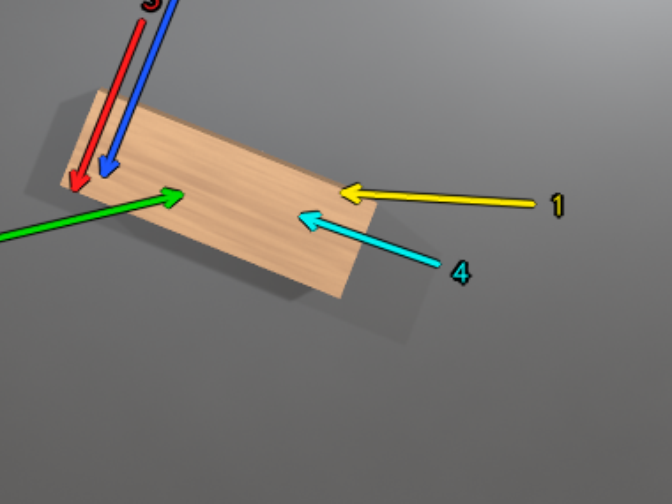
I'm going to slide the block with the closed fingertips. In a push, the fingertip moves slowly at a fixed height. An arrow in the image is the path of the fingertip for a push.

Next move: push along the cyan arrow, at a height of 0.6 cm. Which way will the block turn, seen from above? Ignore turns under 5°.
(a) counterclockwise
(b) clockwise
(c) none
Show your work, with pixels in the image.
The push goes from (437, 264) to (302, 216).
In the image, it goes mostly left.
The center of mass is at (216, 188).
The push's line passes through the center of mass.
Pushing left, through the center of mass, slides it with almost no turn.
Answer: c
